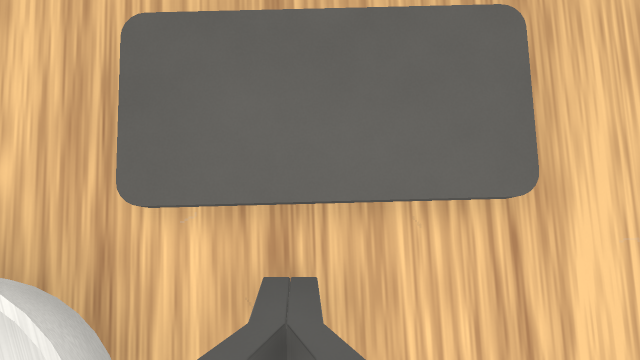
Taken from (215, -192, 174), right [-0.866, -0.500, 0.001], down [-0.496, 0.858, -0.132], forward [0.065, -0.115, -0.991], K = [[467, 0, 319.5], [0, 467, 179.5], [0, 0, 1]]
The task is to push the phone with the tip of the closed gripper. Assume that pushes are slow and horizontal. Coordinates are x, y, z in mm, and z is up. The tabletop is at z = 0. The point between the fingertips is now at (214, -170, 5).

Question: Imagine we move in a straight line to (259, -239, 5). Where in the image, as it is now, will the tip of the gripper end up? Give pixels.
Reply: (279, 74)

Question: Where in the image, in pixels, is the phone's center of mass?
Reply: (325, 105)

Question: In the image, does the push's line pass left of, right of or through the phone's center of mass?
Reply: Left of it

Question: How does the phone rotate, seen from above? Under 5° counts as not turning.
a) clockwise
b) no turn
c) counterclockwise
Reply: a
